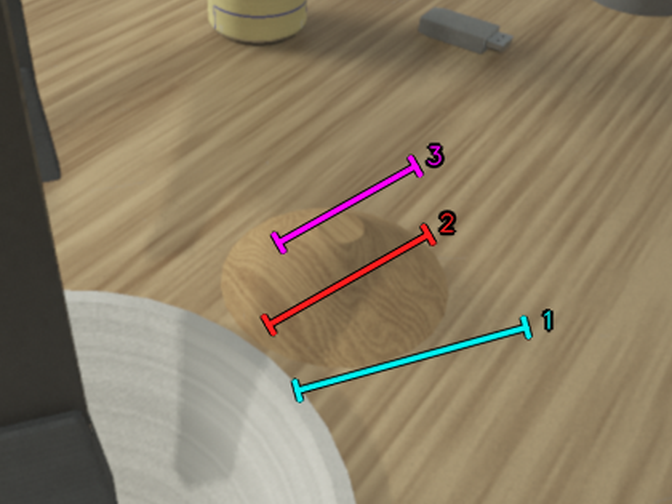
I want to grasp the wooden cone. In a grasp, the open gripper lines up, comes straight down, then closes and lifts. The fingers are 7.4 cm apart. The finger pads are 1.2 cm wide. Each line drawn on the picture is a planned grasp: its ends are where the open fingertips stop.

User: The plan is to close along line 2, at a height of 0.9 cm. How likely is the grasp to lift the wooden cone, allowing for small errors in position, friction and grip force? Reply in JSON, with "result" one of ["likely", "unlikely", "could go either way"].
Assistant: {"result": "unlikely"}
